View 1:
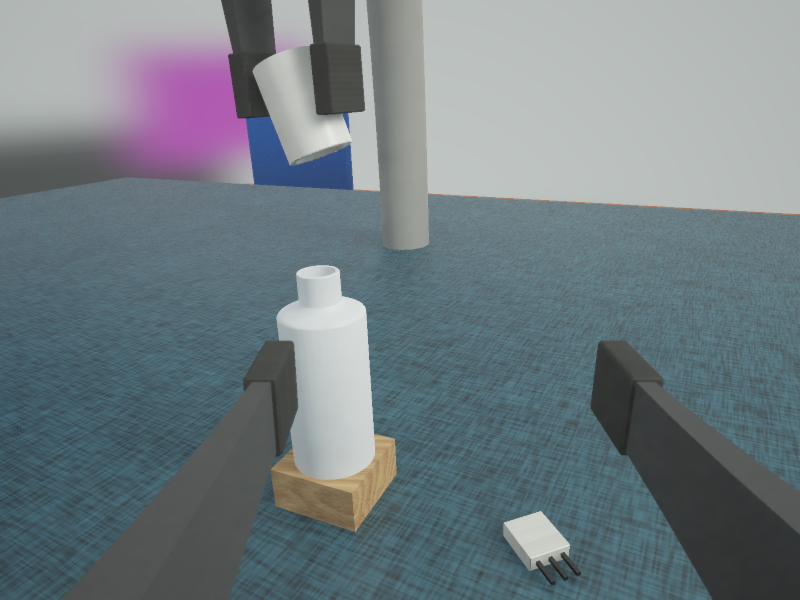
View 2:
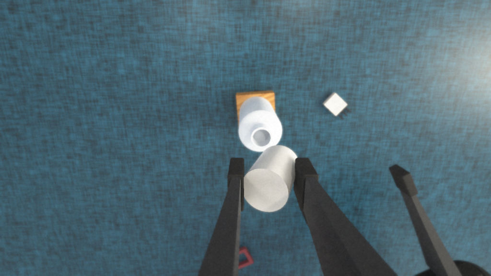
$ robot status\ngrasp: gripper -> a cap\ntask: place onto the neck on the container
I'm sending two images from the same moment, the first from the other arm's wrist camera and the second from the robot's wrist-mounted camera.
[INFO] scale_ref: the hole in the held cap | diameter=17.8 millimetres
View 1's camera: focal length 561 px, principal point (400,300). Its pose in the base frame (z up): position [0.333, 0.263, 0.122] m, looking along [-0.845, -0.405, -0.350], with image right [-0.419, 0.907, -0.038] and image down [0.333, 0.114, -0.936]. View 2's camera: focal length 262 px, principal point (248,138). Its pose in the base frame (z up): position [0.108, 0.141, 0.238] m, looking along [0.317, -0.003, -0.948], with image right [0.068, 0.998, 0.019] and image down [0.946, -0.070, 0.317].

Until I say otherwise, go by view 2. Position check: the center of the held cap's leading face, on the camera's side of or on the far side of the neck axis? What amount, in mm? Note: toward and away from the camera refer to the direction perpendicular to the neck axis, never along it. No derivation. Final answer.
far side, 3.0 mm
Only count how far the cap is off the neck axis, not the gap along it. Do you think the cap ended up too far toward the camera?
No
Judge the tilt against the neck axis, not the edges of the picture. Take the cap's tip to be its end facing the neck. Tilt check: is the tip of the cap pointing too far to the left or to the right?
right
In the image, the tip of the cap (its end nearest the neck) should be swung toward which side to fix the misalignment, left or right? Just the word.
left
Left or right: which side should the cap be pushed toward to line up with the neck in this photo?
left
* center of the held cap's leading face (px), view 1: (321,153)
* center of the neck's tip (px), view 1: (317,271)
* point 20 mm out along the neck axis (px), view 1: (312,218)
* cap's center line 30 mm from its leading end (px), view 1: (286,64)
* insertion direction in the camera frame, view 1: [0.04, 0.94, 0.35]
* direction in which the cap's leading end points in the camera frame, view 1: [0.35, 0.92, 0.19]
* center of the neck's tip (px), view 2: (261,138)
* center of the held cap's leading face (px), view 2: (279,163)
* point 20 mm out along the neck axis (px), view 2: (263,147)
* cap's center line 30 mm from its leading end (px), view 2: (264,189)
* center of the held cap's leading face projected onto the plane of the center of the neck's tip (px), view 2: (271,139)
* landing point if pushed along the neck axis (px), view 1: (331,274)
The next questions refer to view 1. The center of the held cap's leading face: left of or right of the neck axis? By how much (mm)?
right, 4.9 mm
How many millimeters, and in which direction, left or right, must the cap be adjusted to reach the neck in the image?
4.9 mm, left
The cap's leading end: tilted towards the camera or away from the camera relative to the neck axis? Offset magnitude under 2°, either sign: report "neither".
towards
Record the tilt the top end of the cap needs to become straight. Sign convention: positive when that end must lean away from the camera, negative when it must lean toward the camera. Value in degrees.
-12°
